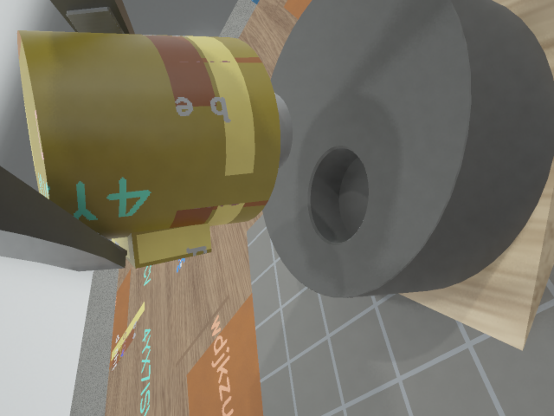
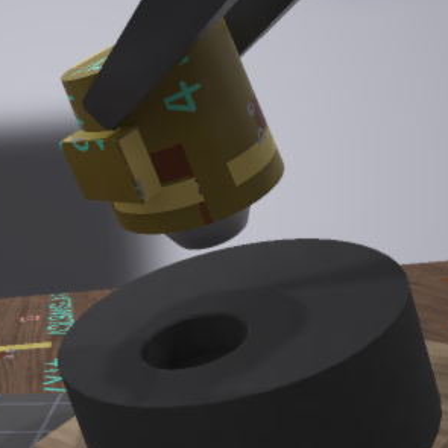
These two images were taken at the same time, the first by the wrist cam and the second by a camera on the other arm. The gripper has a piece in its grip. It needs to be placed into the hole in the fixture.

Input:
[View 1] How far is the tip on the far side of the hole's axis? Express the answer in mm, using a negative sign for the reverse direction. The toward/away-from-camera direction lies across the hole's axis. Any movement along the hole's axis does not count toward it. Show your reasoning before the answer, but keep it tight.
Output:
View 1: tip at [270, 131], hole at [334, 195]
View 2: tip at [211, 229], hole at [192, 338]
Let g be the gap along the axis, d the offset away from view 1's camera, and s the offset downward in view 1
s ≈ -19.3 mm
In view 1 it looks 21.8 mm out along the axis: 0.8 g + 0.6 d + 0.05 s = 21.8
In view 2 it looks 17.2 mm across the axis (right is positive): -0.6 d - 0.8 s = 17.2
Solving: g = 30.7 mm, d = -2.9 mm
So: -2.9
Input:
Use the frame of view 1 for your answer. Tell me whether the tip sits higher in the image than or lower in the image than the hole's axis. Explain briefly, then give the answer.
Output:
Tip at [270, 131], hole at [334, 195]
Gap along the axis ≈ 30.7 mm
Pushed straight in, it lands at [346, 143]
Its miss has a component of 53.3 px up in the image
Scale that way ≈ 2.76 px/mm
Offset = 53.3 / 2.76 = 19.3 mm
So: higher
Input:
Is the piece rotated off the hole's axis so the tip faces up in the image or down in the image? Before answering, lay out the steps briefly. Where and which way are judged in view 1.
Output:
Tip at [270, 131]
50 mm back along its center line: [105, 140]
If it were straight, that would be at [102, 106]
The difference has a component of 33.5 px down in the image
At about 3.91 px/mm, that's 33.5 / 3.91 = 8.6 mm
Its tail end leans asin(8.6 / 50) = 10° that way, so its tip points up in the image
So: up
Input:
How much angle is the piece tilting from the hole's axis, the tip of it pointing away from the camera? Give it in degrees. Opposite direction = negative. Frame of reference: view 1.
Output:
5
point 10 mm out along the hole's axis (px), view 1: [312, 193]
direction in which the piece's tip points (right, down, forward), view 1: [0.84, -0.14, 0.53]
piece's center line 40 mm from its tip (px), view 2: [167, 121]
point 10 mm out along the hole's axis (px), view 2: [183, 310]
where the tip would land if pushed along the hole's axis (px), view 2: [238, 312]
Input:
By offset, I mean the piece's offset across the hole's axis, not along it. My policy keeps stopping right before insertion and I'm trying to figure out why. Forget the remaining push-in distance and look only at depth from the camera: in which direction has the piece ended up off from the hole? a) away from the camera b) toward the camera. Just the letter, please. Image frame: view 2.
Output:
a
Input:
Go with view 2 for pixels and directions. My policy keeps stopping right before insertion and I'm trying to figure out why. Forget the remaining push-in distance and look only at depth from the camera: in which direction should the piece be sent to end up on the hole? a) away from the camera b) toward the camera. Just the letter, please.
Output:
b
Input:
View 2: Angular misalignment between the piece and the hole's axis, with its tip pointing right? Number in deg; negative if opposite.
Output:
4
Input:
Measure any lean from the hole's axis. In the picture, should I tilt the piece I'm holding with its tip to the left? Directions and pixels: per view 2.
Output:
Yes
